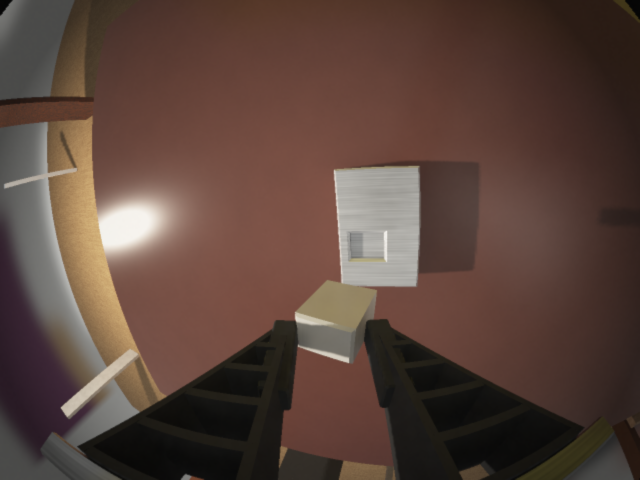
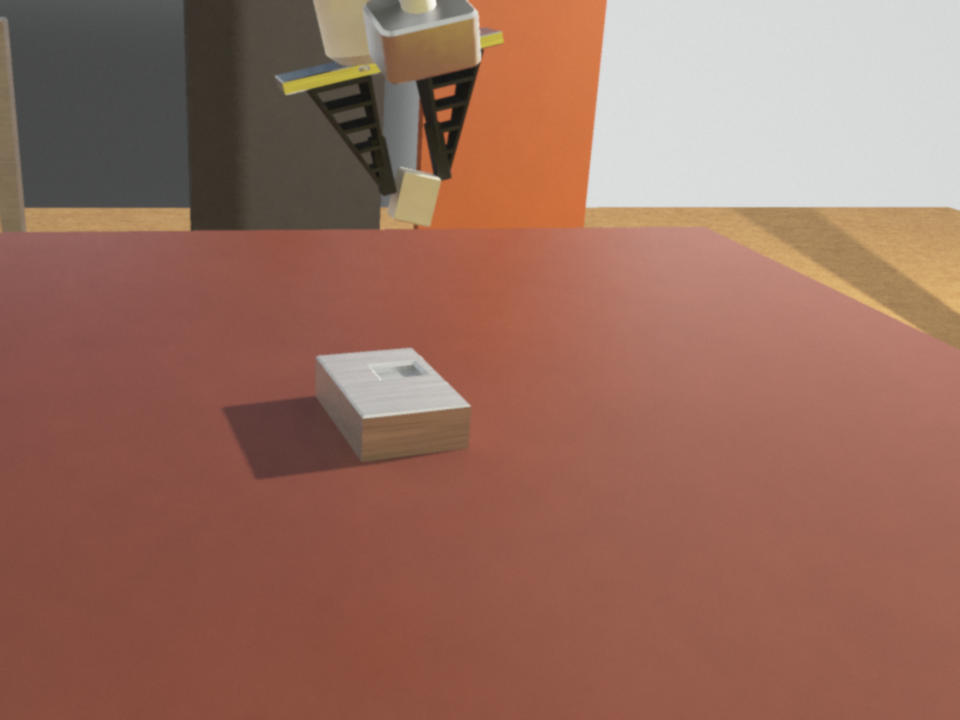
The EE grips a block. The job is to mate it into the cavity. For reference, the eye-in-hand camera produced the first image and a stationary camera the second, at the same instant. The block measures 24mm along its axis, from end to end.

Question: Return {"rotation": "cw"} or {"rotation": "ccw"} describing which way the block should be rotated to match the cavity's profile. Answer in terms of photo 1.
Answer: {"rotation": "ccw"}

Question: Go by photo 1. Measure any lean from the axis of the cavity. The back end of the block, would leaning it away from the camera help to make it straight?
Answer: No

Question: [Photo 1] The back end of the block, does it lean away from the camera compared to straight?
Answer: Yes

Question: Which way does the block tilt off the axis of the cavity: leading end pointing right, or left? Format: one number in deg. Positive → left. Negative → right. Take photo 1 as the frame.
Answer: -11

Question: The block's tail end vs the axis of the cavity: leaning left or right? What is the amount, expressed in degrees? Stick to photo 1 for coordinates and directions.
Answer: Left, 11 degrees

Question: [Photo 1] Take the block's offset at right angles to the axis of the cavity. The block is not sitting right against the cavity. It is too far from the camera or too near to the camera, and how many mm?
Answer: Too near to the camera, by 5.2 mm.

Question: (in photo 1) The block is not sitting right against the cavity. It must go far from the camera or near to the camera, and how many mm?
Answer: Far from the camera, by 5.2 mm.
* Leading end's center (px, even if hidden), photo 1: [351, 300]
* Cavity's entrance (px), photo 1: [367, 246]
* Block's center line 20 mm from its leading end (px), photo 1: [328, 332]
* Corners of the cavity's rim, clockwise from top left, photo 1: [349, 233], [384, 233], [384, 259], [350, 259]
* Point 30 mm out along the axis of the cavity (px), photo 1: [363, 263]
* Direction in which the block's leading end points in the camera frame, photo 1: [0.44, -0.32, 0.84]
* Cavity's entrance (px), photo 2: [398, 369]
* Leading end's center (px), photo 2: [408, 221]
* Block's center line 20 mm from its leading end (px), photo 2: [417, 181]
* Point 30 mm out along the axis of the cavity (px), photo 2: [400, 314]
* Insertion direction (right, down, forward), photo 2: [-0.07, 0.94, 0.34]
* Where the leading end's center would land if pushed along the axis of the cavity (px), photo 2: [401, 373]
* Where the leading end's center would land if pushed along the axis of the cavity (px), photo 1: [366, 239]

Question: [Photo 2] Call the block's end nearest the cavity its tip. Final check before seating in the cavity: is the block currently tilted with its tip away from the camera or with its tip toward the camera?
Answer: It is tilted with its tip 5° toward the camera.

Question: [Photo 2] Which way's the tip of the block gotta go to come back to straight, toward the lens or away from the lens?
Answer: Away
